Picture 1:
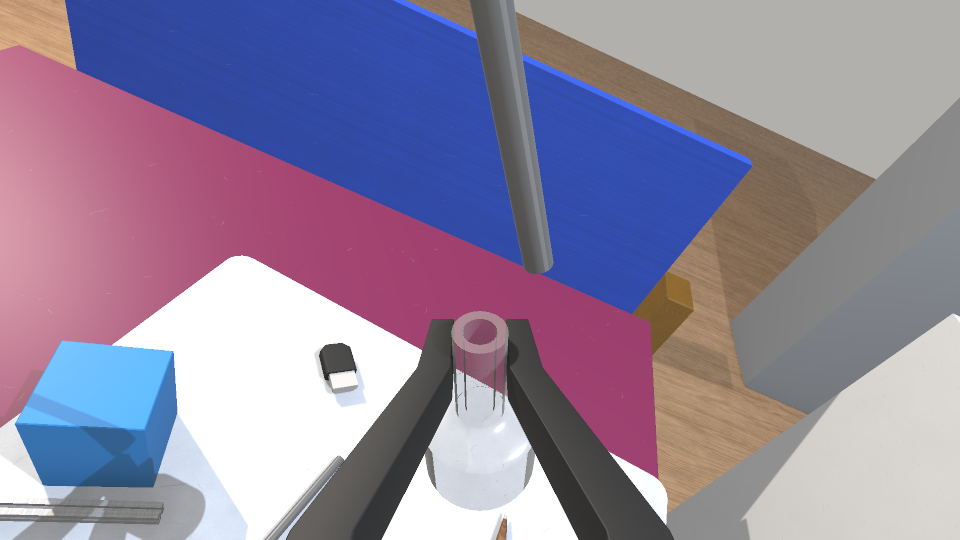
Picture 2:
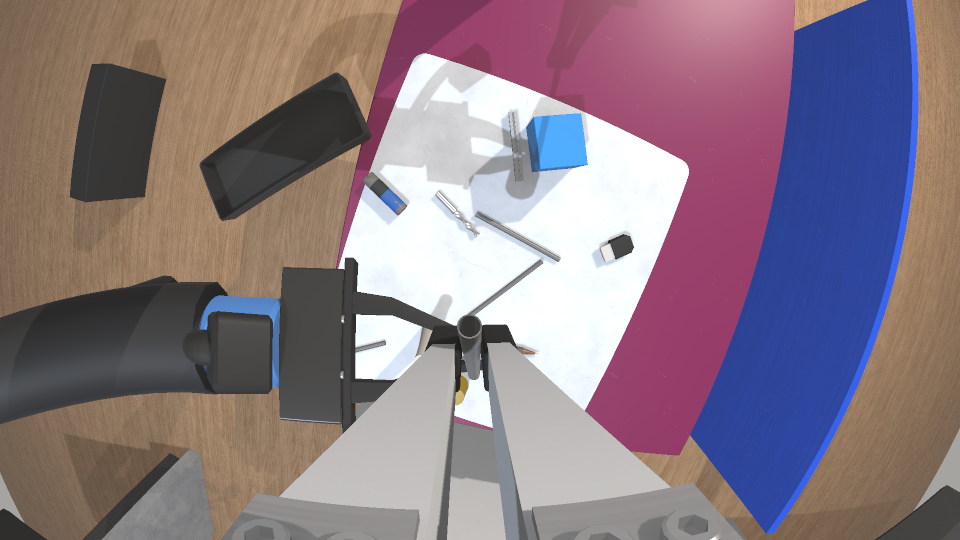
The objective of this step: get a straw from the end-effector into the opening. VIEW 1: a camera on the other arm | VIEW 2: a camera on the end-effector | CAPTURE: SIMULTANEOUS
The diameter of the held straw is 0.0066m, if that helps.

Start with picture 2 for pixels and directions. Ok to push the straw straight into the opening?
Not yet. Swing the straw's back end 12° toward the bottom of the picture, pivoting on its tip. Move the straw 2.9 mm to the left and 12.9 mm toward the top of the picture. Then guide it straight in.
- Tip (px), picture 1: (538, 263)
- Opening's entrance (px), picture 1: (480, 331)
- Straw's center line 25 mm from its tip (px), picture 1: (520, 166)
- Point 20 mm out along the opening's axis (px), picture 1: (480, 268)
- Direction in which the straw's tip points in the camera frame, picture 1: [0.20, 0.73, 0.66]
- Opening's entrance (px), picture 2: (468, 350)
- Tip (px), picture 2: (473, 374)
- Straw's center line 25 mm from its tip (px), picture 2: (473, 369)
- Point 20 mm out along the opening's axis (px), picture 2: (468, 352)
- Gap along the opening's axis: 18.7 mm
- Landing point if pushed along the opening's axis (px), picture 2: (473, 371)
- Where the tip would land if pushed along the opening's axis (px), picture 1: (532, 322)

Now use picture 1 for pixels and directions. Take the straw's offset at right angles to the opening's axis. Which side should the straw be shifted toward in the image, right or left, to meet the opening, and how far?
Left, 12.6 mm

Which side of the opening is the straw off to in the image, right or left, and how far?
Right, 12.6 mm
